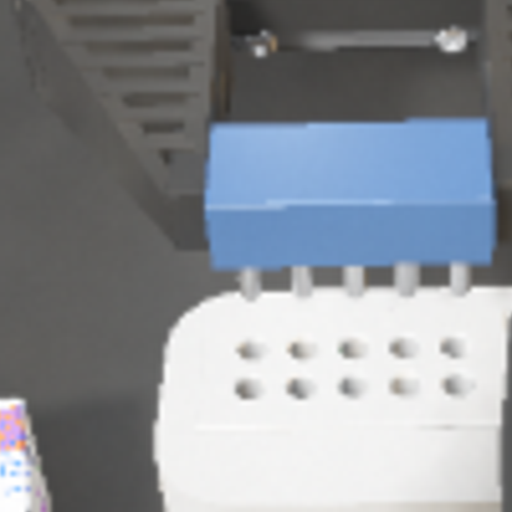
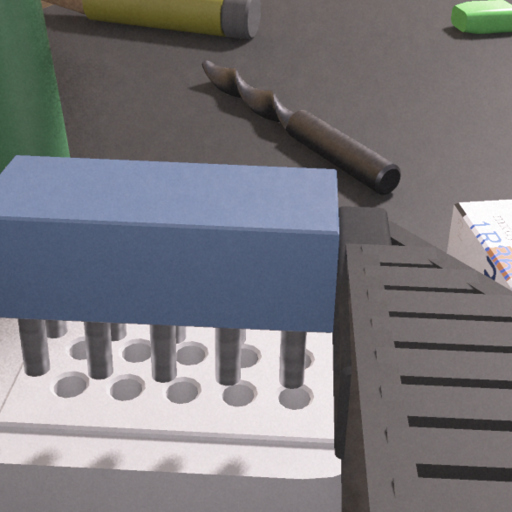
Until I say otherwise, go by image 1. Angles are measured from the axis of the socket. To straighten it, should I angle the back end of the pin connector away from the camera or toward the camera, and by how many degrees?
Away from the camera, 3 degrees

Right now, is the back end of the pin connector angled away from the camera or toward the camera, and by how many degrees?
Toward the camera, 3 degrees

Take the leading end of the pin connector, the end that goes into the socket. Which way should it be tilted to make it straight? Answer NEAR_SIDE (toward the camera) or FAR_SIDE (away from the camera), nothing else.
NEAR_SIDE

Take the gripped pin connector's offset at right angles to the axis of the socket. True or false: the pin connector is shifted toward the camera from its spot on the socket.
False

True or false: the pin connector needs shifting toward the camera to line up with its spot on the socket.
True

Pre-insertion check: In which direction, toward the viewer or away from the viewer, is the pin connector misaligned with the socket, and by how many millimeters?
Away from the viewer, 9.5 mm

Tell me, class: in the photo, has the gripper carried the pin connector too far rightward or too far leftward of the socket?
It has carried it too far rightward.
